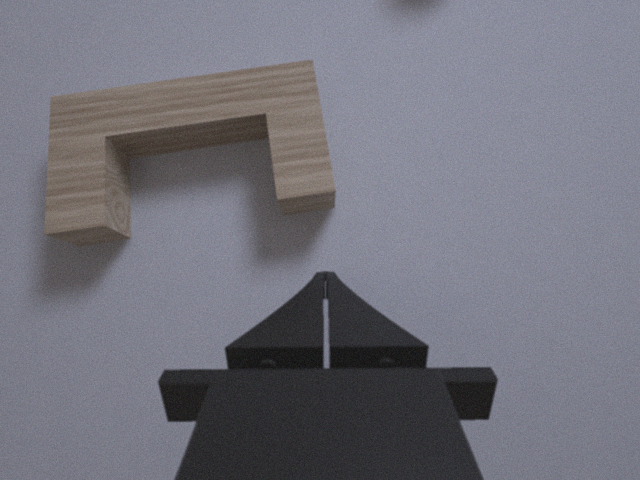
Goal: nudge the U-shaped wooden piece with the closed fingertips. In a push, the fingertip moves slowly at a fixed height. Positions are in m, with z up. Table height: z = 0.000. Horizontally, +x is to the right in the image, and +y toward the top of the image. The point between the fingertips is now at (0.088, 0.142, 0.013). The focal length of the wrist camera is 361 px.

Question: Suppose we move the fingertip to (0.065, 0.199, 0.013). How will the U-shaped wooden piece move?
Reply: It slides, and turns counterclockwise by about 10° (seen from above).

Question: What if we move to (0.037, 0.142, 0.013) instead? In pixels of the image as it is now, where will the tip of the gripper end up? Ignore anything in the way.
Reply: (225, 276)
